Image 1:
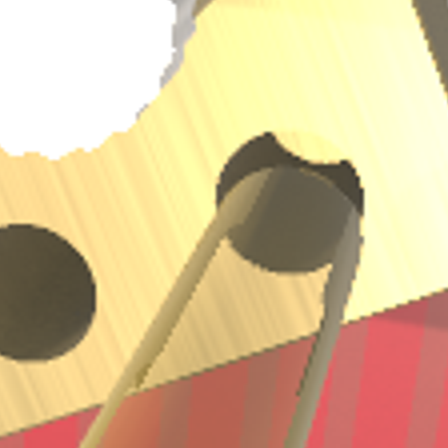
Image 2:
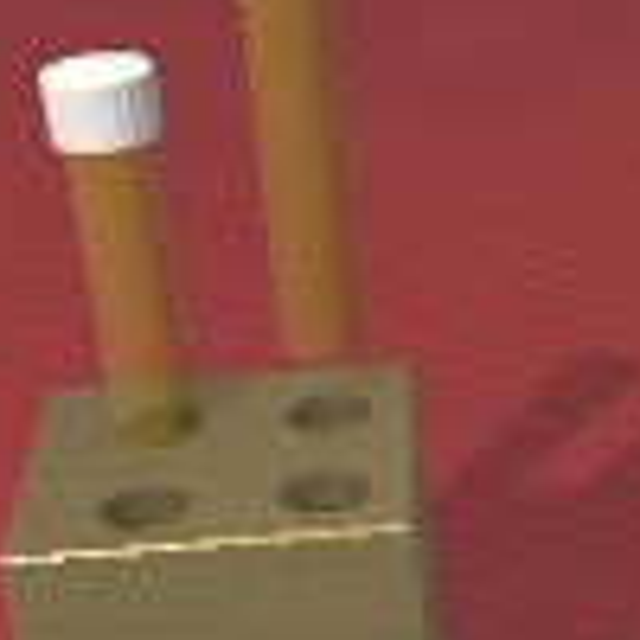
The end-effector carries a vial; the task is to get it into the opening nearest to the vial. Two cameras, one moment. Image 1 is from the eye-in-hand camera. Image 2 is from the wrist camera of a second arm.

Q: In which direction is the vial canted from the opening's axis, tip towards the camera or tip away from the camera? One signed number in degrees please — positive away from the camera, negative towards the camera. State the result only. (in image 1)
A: -3

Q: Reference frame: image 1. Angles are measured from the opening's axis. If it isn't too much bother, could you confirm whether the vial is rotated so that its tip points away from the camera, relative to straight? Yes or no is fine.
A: No

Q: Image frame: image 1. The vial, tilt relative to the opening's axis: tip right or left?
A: Right
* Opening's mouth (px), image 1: (289, 202)
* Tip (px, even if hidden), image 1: (289, 235)
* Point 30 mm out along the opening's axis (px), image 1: (251, 308)
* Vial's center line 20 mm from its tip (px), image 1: (251, 323)
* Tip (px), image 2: (323, 345)
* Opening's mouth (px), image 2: (329, 412)
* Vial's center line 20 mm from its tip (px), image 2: (310, 219)
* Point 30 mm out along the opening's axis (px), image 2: (304, 222)
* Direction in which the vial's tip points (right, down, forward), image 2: [0.03, 0.80, 0.60]
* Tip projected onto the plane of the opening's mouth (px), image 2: (332, 409)
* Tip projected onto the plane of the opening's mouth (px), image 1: (300, 203)
